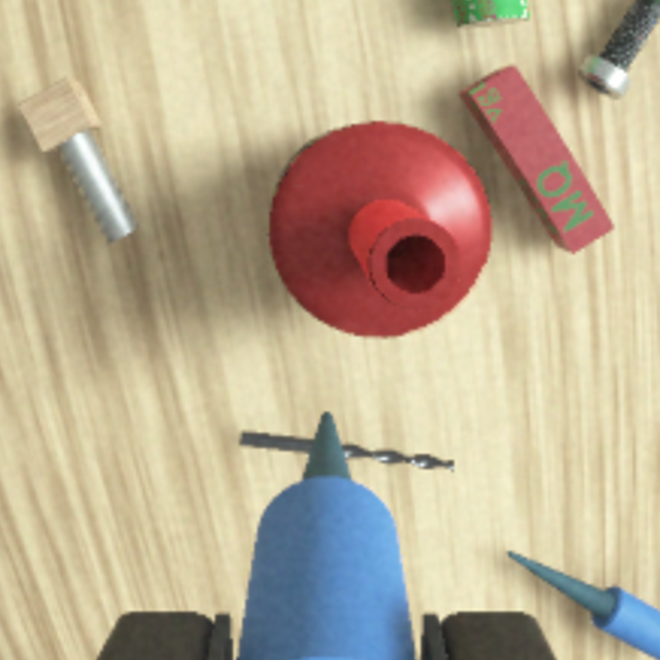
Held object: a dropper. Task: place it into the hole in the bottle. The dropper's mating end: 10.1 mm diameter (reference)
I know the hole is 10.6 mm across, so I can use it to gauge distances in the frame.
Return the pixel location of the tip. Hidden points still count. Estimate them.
(326, 417)
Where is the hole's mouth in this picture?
(415, 264)
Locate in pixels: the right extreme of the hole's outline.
(445, 265)
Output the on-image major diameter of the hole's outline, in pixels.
60
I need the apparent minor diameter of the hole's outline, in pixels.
58
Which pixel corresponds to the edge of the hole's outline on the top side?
(416, 235)
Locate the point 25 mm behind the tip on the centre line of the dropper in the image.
(326, 473)
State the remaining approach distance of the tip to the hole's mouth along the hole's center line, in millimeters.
Unclear from nearly end-on: about 0 to 15 mm. A side view would help.
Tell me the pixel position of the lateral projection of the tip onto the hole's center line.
(426, 275)
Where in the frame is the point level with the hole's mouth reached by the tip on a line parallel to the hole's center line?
(323, 396)
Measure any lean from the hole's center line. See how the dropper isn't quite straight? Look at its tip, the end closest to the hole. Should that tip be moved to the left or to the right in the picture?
Left
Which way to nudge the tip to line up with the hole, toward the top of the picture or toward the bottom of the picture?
up
